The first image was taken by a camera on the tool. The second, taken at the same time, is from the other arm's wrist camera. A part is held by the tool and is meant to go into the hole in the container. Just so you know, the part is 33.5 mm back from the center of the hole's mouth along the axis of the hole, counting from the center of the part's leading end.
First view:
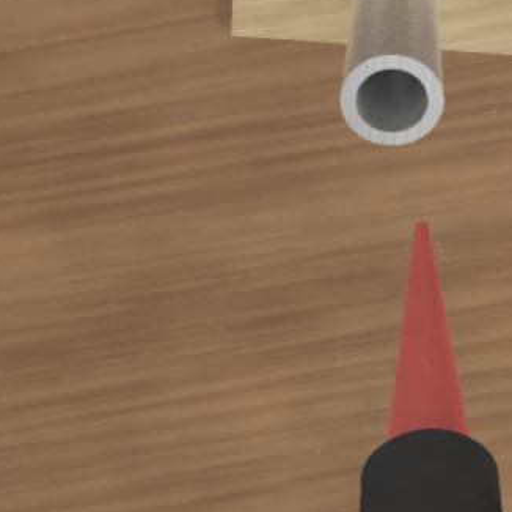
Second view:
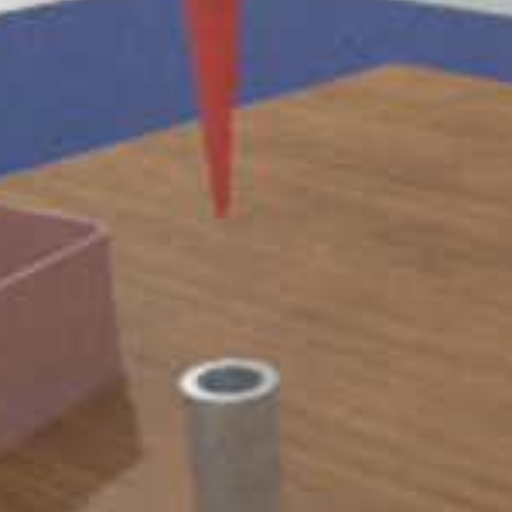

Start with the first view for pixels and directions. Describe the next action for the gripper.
Move the part 5.6 mm left and 4.6 mm to the near side. Then guide it straight in.
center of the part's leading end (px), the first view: (421, 226)
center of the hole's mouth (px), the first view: (391, 101)
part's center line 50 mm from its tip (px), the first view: (430, 497)
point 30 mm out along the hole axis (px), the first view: (388, 191)
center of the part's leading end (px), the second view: (221, 215)
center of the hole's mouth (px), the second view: (229, 380)
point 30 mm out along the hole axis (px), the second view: (219, 244)
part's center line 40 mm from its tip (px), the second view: (211, 7)
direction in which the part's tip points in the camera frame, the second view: [-0.02, 0.86, 0.51]
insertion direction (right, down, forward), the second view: [-0.01, 0.85, 0.53]
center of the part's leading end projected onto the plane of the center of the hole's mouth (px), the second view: (232, 365)
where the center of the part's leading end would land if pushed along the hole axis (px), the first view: (420, 121)
